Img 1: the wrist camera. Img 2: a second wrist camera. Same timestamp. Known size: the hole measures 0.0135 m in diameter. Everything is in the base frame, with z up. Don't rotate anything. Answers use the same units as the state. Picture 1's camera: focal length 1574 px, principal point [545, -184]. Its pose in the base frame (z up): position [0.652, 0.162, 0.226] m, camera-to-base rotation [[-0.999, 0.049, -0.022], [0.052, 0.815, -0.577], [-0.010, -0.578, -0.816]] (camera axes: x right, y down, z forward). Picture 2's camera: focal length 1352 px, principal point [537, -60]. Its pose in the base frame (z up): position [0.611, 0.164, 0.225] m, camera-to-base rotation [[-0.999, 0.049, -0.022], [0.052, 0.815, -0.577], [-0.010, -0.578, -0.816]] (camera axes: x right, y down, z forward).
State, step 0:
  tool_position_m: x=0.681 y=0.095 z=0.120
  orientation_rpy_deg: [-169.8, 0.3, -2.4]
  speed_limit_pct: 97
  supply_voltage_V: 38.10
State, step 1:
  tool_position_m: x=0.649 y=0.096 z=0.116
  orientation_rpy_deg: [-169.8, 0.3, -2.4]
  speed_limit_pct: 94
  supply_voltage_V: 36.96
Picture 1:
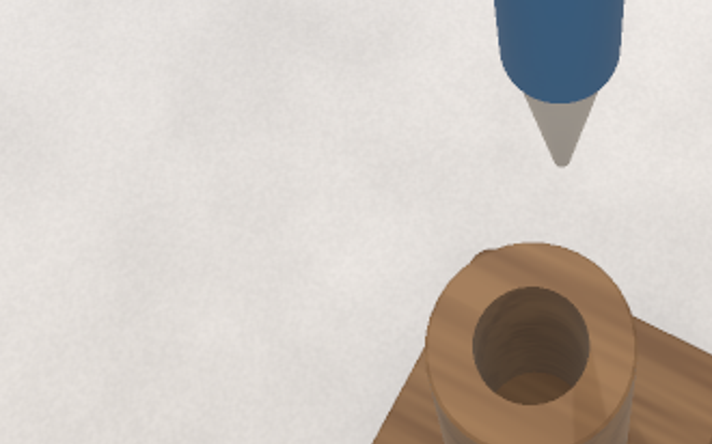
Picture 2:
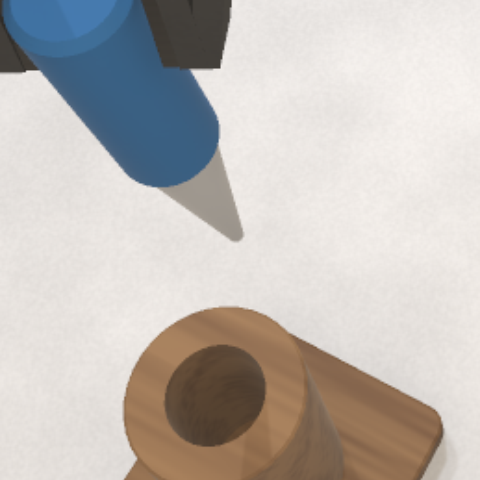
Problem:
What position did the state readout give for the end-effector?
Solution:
x=0.649 y=0.096 z=0.116
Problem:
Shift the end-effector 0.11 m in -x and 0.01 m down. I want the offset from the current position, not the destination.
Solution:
x=-0.110 y=0.000 z=-0.010
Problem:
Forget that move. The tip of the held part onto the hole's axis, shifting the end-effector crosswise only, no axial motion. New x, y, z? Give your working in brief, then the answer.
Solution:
Now at x=0.649 y=0.096 z=0.116
Move by x=0.005 y=0.016 z=0.000
x: 0.649 + 0.005 = 0.654
y: 0.096 + 0.016 = 0.112
z: 0.116 + 0.000 = 0.116
Final answer: x=0.654 y=0.112 z=0.116
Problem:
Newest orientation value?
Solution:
[-169.8, 0.3, -2.4]
